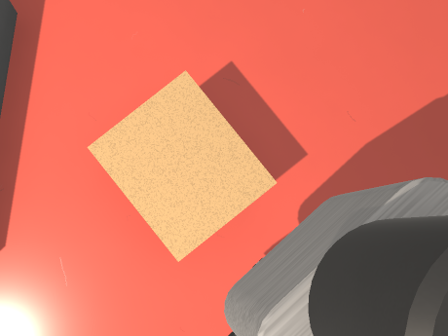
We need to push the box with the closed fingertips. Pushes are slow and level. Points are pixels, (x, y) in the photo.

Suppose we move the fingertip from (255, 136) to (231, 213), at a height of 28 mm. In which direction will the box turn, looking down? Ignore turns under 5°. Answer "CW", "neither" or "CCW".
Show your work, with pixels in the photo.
In the photo, it goes mostly down.
The center of mass is at (178, 173).
The push's line passes right of the center of mass.
Pushing down, right of the center of mass, turns it clockwise.
Answer: CW
